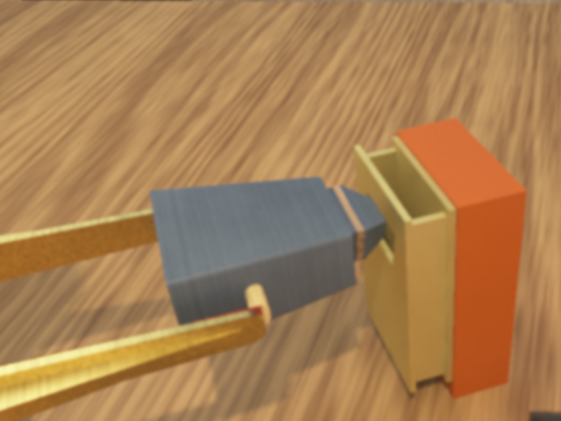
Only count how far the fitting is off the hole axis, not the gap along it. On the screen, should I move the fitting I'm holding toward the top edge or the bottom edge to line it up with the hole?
bottom

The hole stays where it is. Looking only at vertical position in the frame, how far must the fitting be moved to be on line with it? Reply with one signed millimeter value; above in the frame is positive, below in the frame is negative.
-4 mm

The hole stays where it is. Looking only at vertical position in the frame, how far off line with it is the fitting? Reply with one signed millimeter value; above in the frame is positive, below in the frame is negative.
+4 mm

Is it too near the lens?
Yes

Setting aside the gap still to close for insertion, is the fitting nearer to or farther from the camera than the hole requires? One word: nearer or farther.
nearer

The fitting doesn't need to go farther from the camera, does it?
Yes, it does.
